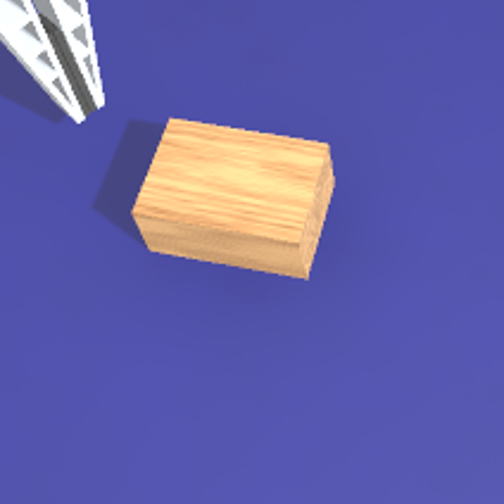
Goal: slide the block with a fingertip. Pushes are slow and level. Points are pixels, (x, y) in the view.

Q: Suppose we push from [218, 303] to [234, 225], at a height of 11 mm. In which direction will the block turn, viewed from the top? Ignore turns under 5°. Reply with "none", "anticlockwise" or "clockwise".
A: none
